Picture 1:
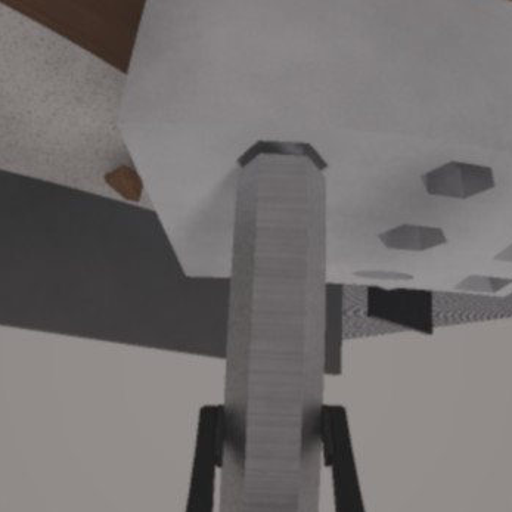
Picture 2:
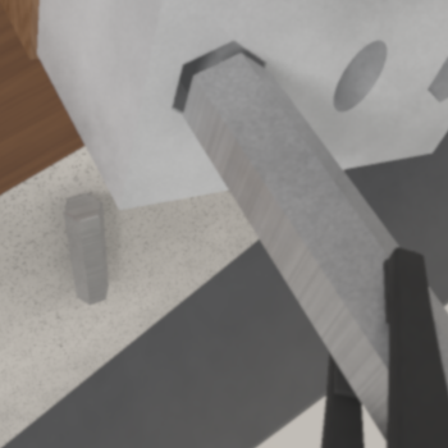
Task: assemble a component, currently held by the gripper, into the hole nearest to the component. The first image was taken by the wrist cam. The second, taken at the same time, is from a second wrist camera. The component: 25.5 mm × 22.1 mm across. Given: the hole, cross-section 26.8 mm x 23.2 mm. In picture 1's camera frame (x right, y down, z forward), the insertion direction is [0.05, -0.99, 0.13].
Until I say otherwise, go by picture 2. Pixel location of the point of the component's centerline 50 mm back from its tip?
[325, 237]
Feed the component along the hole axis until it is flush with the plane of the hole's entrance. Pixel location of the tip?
[221, 85]
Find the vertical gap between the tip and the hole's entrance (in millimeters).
2.3 mm
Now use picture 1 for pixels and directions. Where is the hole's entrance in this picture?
[281, 163]
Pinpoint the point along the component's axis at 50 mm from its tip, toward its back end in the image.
[276, 340]
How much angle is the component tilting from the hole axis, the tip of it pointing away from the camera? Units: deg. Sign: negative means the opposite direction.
0
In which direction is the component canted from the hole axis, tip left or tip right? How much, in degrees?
0°
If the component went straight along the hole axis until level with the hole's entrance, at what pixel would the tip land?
[282, 164]
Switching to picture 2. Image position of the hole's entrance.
[220, 85]
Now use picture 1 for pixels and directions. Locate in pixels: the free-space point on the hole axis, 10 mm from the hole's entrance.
[280, 193]
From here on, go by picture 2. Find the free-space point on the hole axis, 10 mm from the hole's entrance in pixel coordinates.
[237, 111]
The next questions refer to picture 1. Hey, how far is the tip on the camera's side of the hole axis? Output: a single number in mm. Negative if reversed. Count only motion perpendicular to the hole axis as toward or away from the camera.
-0.5
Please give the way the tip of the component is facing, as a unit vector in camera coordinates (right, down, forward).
[0.04, -0.99, 0.14]
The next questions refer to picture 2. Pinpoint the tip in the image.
[225, 91]
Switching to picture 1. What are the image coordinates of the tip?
[281, 170]
